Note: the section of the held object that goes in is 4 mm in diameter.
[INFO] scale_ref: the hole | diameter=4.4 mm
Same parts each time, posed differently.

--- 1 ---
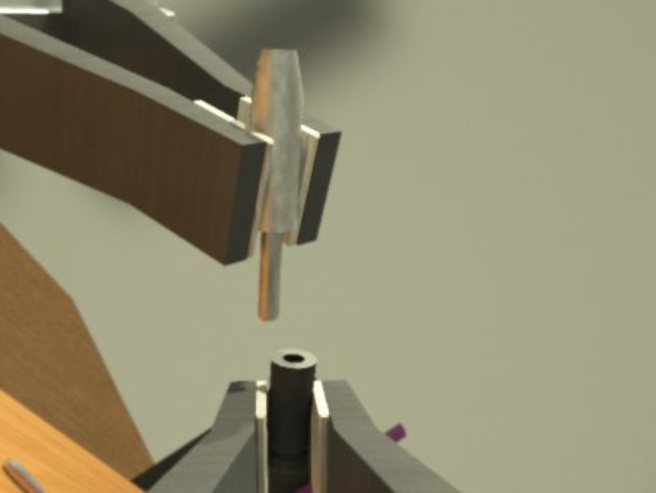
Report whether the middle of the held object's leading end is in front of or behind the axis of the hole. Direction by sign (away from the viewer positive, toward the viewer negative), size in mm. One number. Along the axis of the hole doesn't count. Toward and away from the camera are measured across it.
1.2

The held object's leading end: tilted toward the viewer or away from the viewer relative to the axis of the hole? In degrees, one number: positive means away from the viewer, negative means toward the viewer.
0
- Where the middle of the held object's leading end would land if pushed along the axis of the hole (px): (266, 354)
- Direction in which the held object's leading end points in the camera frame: [-0.04, 0.92, 0.39]

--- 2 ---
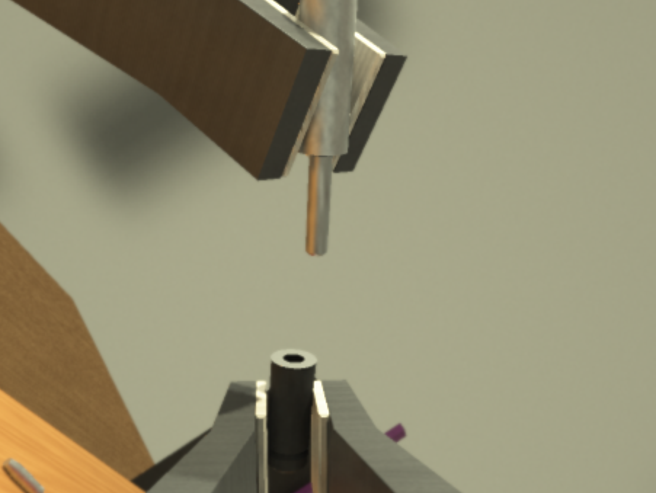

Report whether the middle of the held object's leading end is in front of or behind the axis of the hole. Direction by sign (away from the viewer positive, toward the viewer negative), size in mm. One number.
-2.5

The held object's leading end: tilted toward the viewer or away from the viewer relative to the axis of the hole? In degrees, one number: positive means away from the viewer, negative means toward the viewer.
2
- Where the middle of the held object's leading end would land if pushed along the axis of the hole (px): (307, 365)
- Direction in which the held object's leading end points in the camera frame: [-0.02, 0.91, 0.41]
